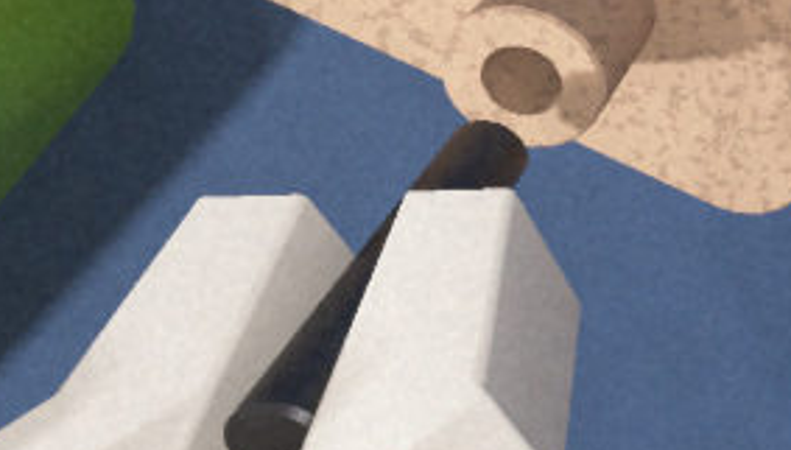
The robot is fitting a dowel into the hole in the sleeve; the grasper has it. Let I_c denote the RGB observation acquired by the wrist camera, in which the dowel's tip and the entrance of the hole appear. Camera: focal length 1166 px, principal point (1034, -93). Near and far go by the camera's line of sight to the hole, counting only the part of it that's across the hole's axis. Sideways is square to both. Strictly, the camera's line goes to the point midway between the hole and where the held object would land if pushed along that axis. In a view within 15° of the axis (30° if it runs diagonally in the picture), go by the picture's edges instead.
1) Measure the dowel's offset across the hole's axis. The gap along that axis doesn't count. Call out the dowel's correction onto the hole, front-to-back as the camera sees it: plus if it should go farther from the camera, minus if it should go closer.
-2.3 mm
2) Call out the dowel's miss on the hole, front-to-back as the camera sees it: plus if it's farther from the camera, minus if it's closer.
+2.3 mm
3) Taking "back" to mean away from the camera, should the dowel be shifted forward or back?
forward
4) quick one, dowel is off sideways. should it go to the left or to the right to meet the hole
to the left
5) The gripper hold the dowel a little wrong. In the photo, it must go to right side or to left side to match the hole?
Left side
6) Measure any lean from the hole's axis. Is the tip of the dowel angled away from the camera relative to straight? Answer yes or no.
yes
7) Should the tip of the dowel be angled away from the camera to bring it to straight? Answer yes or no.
no
